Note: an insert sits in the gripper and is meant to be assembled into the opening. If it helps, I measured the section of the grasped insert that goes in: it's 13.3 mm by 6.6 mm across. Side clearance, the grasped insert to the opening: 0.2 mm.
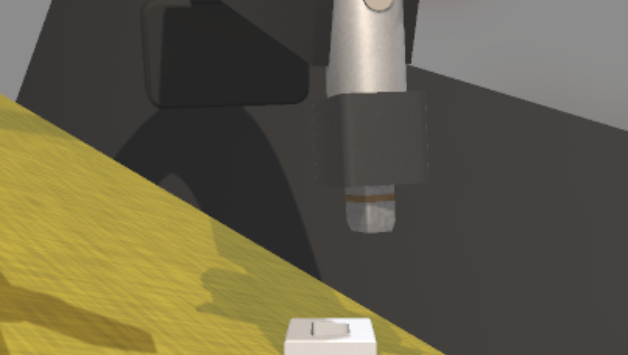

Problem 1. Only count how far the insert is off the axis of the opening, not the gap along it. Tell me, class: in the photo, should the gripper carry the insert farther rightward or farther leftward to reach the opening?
It should carry it farther leftward.

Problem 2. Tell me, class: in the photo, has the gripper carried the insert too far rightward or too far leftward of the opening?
It has carried it too far rightward.

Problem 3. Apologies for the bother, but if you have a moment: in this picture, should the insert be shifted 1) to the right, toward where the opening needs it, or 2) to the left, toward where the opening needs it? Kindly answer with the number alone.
2

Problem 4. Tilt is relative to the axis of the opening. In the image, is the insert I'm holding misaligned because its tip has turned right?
Yes

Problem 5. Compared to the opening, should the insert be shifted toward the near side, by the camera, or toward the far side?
Toward the near side, 11 mm.

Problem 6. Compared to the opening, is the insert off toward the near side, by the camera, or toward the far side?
Toward the far side, 11 mm.

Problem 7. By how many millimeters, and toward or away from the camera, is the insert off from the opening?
11 mm away from the camera.
